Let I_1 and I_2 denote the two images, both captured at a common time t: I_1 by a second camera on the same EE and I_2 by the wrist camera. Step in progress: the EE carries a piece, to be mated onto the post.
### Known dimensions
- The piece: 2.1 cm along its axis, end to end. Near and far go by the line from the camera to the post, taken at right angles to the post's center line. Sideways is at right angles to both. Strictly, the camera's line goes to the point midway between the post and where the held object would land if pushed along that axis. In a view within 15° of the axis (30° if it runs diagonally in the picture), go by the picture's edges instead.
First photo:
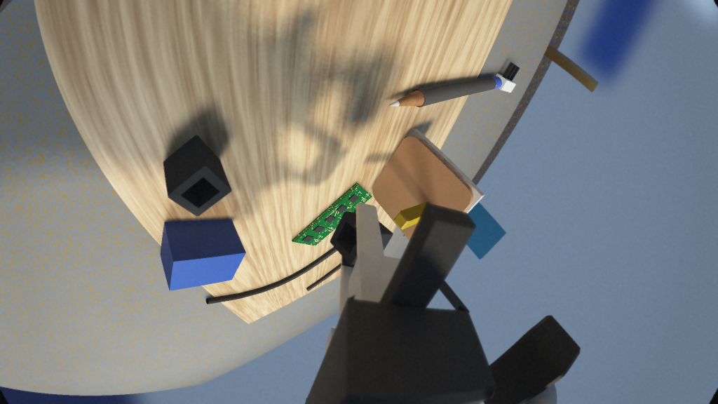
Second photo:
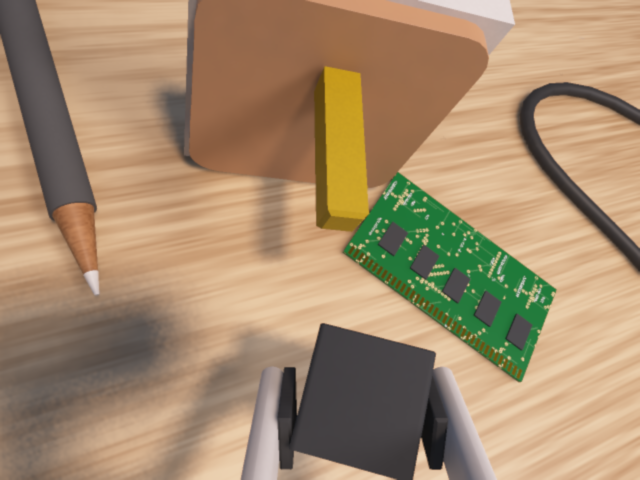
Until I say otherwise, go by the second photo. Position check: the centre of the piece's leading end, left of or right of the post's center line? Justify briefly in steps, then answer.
Leading end at [373, 339], post at [341, 224]
Gap along the axis ≈ 25.2 mm
Pushed straight on, it lands at [366, 222]
Its miss has a component of 24.5 px right
Scale that way ≈ 4.62 px/mm
Offset = 24.5 / 4.62 = 5.3 mm
Final answer: right
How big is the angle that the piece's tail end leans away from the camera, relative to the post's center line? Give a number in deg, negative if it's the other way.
5
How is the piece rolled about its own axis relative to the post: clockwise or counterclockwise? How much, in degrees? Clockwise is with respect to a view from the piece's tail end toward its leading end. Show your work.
Across its leading end, its midline runs from [321, 326] to [425, 353]
Matched to the post, that would run from [323, 326] to [420, 353]
So it's rolled about 17° counterclockwise
Final answer: counterclockwise, 17°
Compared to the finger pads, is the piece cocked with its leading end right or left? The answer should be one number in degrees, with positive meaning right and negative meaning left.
14
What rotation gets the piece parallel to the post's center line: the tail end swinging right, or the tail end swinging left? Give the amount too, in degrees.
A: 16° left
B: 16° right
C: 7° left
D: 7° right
B
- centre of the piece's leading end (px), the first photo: [373, 238]
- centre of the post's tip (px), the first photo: [400, 220]
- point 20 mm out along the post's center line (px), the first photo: [380, 228]
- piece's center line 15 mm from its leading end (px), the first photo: [356, 237]
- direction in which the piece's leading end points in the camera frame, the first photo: [0.68, 0.13, 0.72]
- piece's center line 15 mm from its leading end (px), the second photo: [355, 418]
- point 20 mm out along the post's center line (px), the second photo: [345, 315]
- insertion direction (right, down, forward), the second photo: [-0.02, -0.93, 0.37]
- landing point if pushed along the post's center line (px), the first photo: [398, 227]
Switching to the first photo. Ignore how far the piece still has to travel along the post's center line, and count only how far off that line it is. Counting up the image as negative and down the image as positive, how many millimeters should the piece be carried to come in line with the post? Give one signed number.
-3.9 mm
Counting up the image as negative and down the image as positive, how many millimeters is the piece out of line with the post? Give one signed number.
+3.9 mm
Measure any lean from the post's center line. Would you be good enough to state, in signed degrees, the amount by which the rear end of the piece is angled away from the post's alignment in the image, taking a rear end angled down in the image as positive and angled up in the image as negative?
-15°
